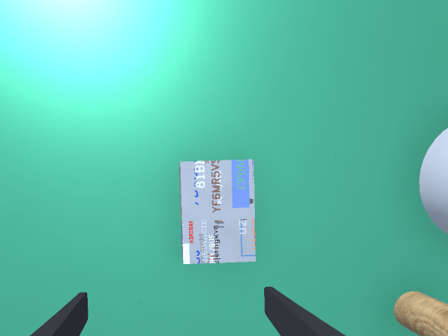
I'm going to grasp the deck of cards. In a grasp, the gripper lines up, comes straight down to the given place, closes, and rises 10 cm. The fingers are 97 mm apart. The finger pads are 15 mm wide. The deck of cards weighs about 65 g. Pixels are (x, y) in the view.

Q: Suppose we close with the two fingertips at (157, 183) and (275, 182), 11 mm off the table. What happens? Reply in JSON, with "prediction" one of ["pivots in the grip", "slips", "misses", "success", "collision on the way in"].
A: {"prediction": "success"}
